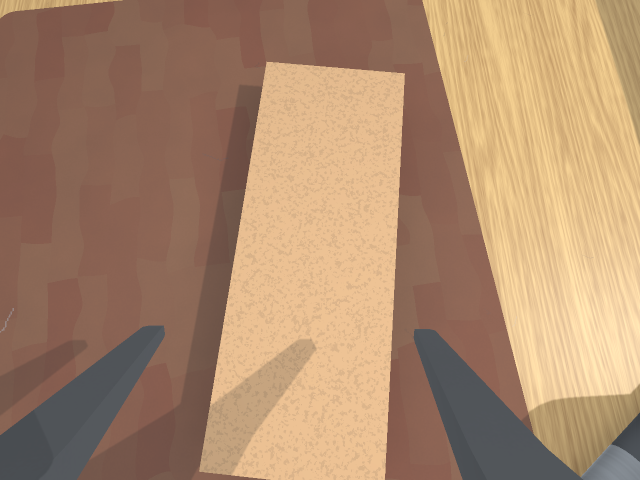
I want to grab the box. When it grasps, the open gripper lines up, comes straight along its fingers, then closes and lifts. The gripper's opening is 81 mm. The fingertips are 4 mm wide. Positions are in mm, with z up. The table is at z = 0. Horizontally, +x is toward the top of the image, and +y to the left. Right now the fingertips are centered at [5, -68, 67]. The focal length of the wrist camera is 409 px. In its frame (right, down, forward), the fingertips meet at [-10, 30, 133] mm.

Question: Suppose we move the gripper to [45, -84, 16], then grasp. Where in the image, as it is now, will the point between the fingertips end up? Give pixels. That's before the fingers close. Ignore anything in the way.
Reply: [334, 252]

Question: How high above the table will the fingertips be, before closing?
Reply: 16 mm

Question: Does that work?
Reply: No.

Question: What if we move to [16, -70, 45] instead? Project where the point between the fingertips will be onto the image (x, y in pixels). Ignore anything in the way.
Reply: [300, 305]

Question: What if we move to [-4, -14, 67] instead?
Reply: [121, 359]

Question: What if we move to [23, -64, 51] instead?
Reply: [284, 284]

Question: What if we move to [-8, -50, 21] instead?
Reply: [255, 370]
